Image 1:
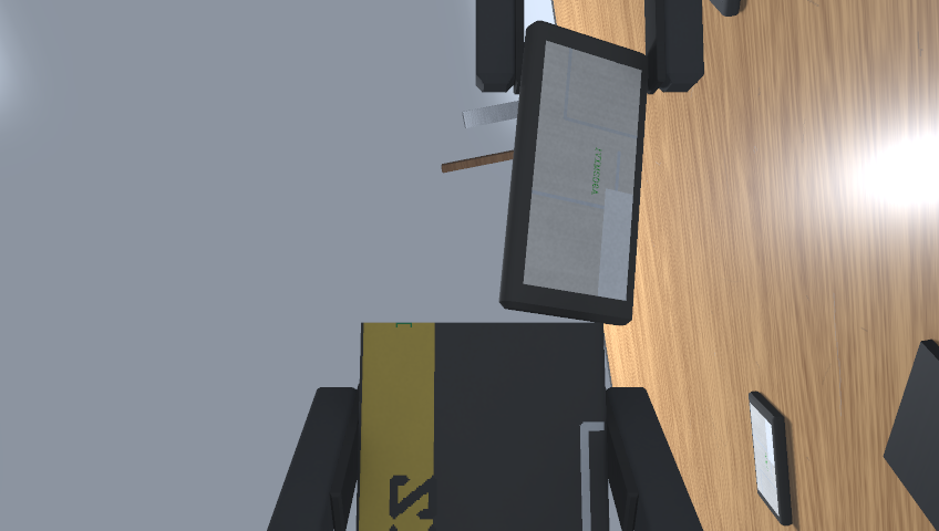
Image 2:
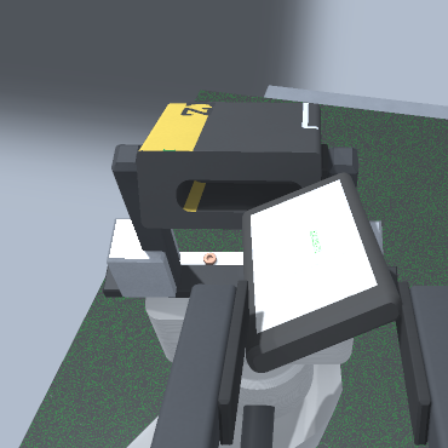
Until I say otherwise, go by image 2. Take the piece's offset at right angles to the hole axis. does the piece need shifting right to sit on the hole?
no
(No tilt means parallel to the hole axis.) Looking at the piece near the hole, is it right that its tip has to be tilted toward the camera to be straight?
Yes
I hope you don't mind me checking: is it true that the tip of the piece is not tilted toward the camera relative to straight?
Yes
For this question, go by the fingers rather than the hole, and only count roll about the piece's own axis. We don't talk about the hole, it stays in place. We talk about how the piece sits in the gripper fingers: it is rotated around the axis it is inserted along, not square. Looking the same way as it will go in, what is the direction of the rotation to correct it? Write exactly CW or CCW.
CW
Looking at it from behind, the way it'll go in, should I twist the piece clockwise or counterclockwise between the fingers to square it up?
clockwise
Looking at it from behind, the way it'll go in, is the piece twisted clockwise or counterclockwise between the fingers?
counterclockwise
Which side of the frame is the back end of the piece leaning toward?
Right
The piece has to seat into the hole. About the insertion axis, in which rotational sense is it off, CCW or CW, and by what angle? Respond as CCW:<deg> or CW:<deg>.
CCW:22
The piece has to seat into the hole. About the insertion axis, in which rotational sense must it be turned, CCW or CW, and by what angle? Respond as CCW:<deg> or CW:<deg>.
CW:22
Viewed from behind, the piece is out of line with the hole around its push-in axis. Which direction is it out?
Counterclockwise
